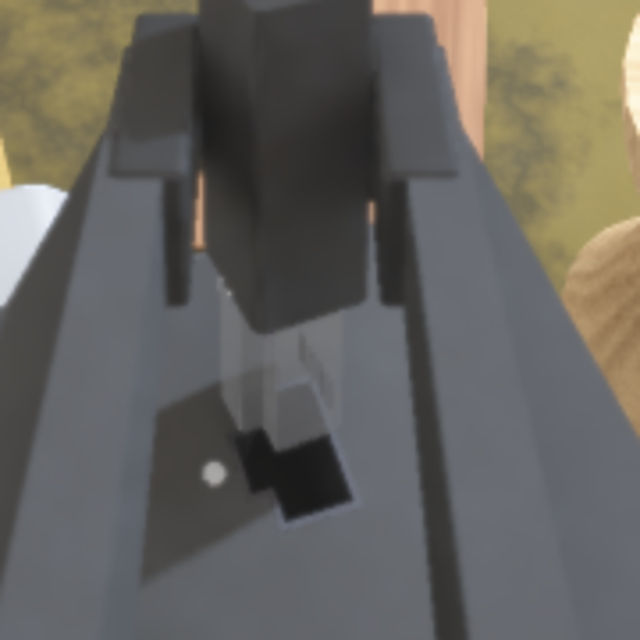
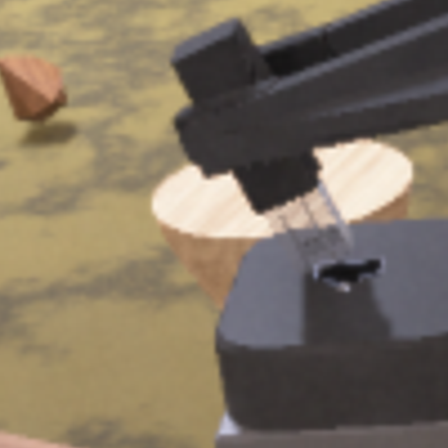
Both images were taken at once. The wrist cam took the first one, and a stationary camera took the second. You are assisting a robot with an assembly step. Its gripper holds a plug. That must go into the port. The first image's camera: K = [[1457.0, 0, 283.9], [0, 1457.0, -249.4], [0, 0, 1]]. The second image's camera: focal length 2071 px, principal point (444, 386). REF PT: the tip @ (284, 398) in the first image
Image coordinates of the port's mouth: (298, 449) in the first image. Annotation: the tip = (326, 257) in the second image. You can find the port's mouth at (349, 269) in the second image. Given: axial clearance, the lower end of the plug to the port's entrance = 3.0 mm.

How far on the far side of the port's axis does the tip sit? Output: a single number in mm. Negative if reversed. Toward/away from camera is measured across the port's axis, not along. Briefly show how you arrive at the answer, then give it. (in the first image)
The first image: tip at (284, 398), port at (298, 449)
The second image: tip at (326, 257), port at (349, 269)
Let g be the gap along the axis, d the offset away from the first image's camera, and s the offset to the right in the first image
s ≈ -2.7 mm
In the first image it looks 3.8 mm out along the axis: 0.44 g + 0.9 d + 0.02 s = 3.8
In the second image it looks 2.8 mm out along the axis: 0.92 g + 0.29 d + 0.28 s = 2.8
Solving: g = 3.0 mm, d = 2.8 mm
Final answer: 2.8

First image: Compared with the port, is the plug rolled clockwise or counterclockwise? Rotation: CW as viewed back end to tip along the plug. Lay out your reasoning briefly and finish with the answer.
Across its tip, its midline runs from (242, 412) to (325, 383)
Matched to the port, that would run from (241, 411) to (326, 385)
So it's rolled about 3° counterclockwise
Final answer: Counterclockwise

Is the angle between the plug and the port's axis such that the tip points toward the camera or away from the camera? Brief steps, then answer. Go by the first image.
Tip at (284, 398)
30 mm back along its center line: (284, 140)
If it were straight, that would be at (335, 227)
The difference has a component of 77.0 px away from the camera
At about 9.88 px/mm, that's 77.0 / 9.88 = 7.8 mm
Its back end leans asin(7.8 / 30) = 15° that way, so its tip points toward the camera
Final answer: Toward

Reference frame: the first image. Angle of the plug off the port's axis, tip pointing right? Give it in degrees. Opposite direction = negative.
13
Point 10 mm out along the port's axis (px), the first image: (314, 400)
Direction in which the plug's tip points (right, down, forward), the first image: [0.00, 0.93, 0.37]
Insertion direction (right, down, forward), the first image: [-0.14, 0.76, 0.64]
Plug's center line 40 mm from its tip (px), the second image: (226, 77)
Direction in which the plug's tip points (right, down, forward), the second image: [0.44, 0.80, 0.41]
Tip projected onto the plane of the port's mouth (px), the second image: (328, 272)
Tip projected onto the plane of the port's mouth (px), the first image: (279, 412)

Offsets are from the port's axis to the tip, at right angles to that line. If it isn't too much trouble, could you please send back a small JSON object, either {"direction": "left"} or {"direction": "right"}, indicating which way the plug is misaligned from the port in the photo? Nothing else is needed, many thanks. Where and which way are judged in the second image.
{"direction": "left"}
